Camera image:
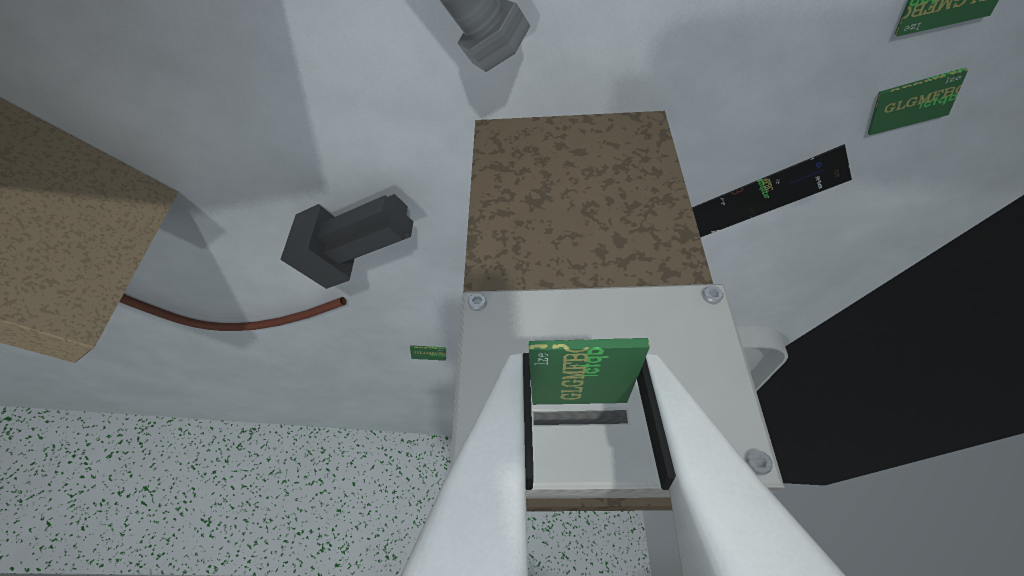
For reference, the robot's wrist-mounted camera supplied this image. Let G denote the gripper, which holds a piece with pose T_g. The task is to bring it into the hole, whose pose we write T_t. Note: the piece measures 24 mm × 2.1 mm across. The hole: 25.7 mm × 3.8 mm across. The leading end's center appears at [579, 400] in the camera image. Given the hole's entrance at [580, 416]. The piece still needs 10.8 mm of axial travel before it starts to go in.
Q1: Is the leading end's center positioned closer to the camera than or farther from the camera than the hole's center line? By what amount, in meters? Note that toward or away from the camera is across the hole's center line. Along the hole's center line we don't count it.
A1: farther, 0.0006 m
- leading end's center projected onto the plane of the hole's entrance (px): [576, 414]
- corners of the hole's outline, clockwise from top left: [533, 411], [626, 409], [628, 422], [533, 424]
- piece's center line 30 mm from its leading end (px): [587, 348]
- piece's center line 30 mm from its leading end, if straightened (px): [587, 348]
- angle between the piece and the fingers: 78°

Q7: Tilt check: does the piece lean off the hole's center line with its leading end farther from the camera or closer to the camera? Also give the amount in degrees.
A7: 0°
